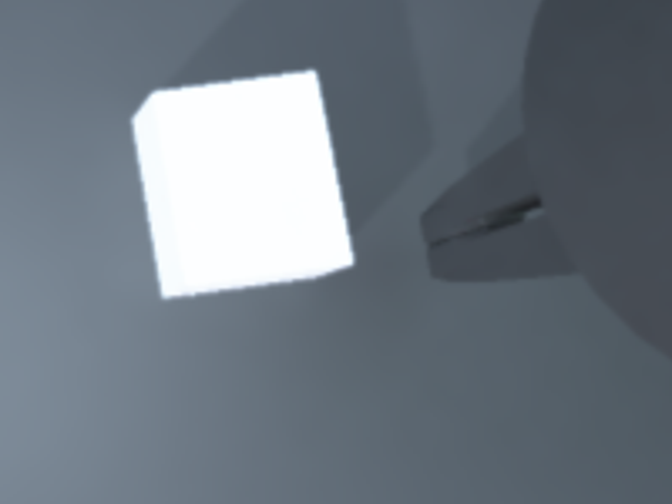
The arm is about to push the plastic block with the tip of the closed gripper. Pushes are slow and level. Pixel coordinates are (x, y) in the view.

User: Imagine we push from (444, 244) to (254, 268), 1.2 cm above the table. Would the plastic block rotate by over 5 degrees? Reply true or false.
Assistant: true
